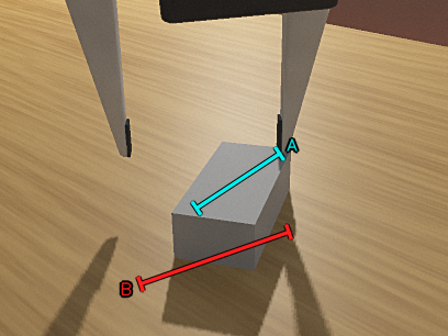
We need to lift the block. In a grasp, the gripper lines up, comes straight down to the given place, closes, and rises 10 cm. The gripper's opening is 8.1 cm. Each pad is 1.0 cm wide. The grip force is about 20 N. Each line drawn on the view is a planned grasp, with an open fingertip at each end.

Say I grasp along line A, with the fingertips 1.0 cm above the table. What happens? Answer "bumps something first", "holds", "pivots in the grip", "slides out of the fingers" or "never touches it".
bumps something first
